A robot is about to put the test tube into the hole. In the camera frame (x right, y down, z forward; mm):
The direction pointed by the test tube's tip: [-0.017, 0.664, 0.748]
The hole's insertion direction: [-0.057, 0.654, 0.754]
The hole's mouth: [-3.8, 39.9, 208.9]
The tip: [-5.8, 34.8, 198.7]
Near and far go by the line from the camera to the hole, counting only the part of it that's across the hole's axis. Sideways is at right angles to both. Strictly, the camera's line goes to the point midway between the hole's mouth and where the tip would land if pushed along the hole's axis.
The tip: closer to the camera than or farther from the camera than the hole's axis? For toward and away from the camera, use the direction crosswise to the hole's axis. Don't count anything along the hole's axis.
Closer
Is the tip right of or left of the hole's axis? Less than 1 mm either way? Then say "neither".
Left
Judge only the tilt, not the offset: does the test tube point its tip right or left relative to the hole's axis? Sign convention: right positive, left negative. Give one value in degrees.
2
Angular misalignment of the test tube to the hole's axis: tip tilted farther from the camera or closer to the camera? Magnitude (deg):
Closer, 1 degree
